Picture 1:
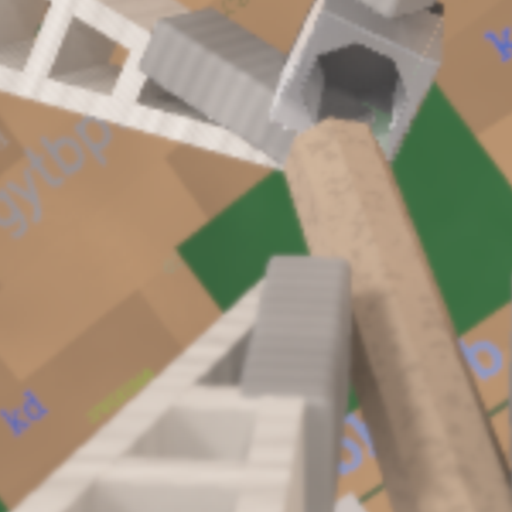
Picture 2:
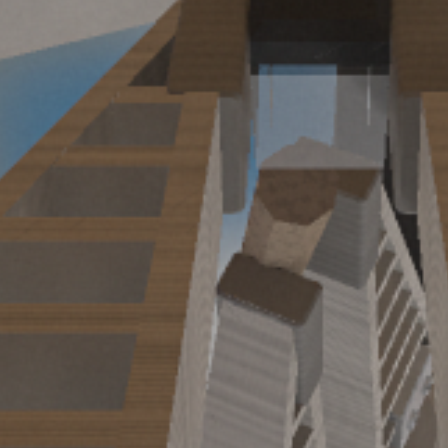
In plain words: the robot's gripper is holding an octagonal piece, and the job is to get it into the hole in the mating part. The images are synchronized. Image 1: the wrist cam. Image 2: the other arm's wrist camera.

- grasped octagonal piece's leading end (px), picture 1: (333, 159)
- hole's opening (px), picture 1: (354, 94)
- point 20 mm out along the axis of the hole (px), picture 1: (341, 164)
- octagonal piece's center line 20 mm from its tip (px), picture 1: (377, 282)
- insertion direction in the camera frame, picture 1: [0.02, -0.42, 0.91]
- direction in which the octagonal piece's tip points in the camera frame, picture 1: [-0.24, -0.61, 0.76]
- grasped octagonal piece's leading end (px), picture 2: (297, 184)
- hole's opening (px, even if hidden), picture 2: (319, 119)
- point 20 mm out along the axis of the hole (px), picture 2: (319, 215)
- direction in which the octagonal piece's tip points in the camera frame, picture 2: [0.10, -0.36, -0.93]
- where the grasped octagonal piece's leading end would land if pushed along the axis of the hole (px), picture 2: (296, 120)
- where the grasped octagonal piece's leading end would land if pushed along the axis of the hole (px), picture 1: (341, 114)
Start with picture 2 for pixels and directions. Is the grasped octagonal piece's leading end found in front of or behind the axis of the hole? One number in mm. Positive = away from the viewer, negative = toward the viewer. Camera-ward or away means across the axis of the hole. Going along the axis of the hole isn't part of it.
-0.2
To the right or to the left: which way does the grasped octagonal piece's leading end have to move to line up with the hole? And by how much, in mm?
2.7 mm right
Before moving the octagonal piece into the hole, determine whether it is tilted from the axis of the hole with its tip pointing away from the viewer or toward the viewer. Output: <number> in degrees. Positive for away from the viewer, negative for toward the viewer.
-20
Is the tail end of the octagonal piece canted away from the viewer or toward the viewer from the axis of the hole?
away
